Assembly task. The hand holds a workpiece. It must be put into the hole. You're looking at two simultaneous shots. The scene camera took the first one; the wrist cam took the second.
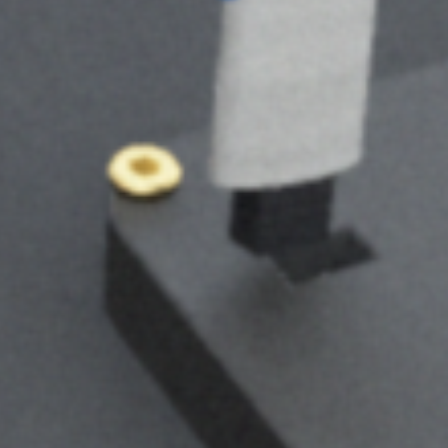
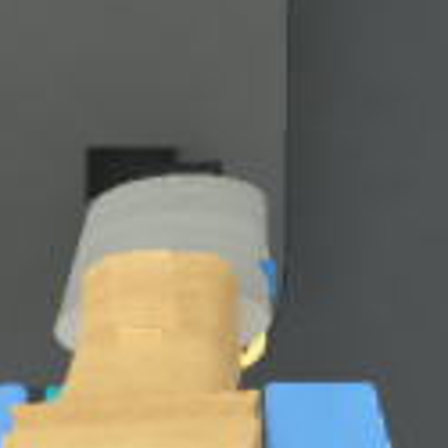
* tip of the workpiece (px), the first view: (278, 241)
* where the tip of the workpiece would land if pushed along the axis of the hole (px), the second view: (177, 181)
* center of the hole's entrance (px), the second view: (133, 174)
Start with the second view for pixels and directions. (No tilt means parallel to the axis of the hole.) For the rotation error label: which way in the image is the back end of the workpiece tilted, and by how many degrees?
Left, 8°
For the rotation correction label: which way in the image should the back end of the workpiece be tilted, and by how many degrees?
Right, 8°
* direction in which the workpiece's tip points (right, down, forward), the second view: [0.06, -0.32, 0.95]
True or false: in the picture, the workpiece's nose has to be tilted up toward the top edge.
False
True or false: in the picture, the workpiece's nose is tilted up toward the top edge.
True
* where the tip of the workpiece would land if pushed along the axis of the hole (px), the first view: (276, 261)
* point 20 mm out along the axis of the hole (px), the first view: (339, 83)
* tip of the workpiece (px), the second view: (180, 183)
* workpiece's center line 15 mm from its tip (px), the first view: (292, 92)
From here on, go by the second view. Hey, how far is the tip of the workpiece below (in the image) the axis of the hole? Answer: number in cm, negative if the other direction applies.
+0.07
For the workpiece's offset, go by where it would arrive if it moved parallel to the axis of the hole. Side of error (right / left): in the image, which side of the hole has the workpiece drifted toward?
Right
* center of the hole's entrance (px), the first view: (320, 253)
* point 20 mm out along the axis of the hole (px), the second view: (150, 193)
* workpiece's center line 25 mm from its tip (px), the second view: (168, 276)
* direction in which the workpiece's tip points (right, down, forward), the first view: [-0.09, 0.95, 0.29]
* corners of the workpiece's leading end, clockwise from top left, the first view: (230, 241), (299, 225), (326, 241), (256, 257)
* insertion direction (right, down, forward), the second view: [-0.09, -0.10, 0.99]
